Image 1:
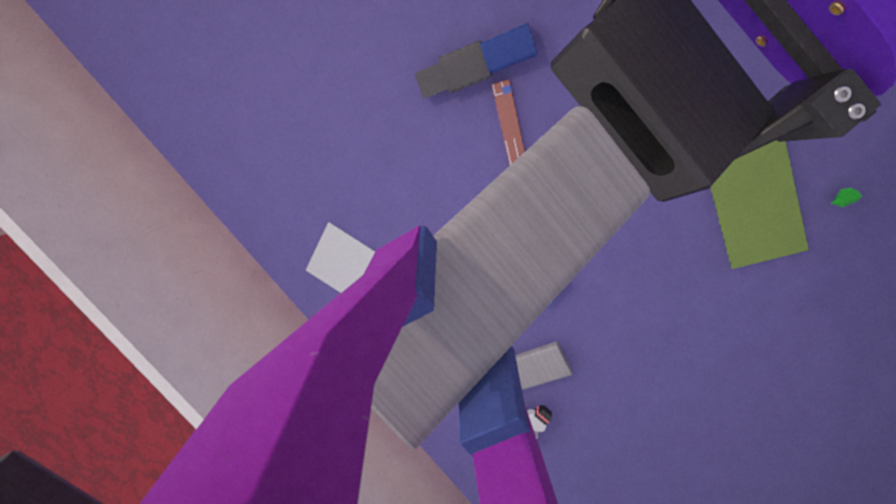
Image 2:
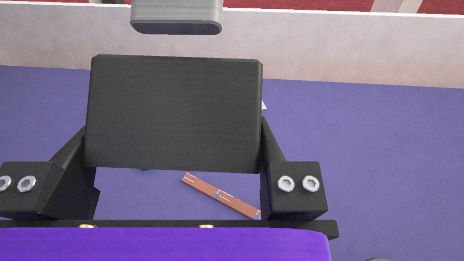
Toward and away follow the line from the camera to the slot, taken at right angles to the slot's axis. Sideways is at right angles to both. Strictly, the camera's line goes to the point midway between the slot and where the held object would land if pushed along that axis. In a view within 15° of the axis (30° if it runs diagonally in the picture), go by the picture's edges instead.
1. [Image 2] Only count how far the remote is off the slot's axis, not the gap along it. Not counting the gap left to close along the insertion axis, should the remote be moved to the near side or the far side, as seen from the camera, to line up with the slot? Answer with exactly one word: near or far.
far

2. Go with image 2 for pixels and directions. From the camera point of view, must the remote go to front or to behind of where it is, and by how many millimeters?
To behind, 2 mm

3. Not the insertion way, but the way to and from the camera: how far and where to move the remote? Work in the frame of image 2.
2 mm farther from the camera
